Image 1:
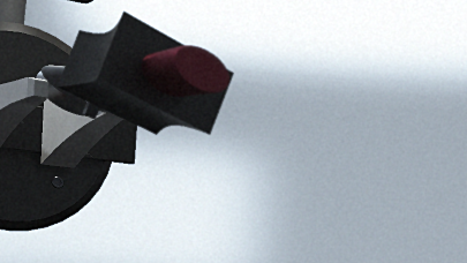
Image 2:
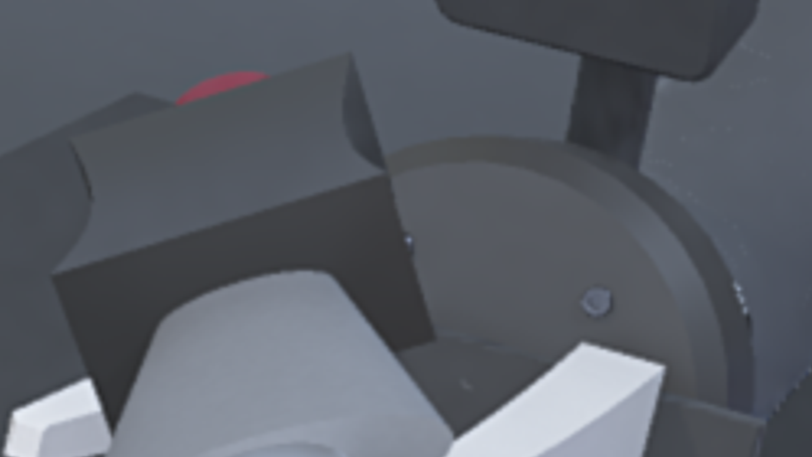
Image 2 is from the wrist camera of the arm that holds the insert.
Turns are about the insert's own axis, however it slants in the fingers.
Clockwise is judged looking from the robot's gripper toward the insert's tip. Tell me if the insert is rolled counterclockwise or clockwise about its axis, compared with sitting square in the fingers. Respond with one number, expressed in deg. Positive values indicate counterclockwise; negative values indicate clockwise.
17

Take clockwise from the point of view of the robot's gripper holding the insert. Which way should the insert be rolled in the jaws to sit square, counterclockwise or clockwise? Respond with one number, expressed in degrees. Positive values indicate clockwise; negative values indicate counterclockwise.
17

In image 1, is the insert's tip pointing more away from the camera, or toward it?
toward
